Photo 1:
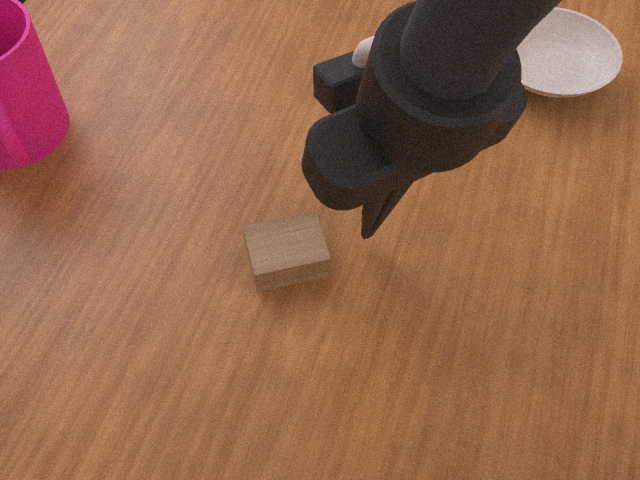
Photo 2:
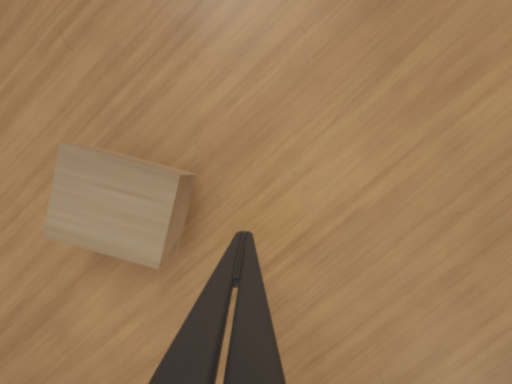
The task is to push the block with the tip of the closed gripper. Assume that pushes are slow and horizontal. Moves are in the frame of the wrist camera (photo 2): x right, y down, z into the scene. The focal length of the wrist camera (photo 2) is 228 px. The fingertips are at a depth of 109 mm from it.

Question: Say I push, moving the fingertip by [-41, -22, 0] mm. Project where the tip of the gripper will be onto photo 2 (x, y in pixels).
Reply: [158, 188]

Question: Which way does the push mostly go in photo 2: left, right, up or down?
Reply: left

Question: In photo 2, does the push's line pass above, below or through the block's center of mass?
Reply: Above it

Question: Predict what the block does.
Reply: It slides, and turns counterclockwise by about 15° (seen from above).

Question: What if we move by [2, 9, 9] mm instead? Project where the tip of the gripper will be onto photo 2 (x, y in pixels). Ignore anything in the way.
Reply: [249, 247]
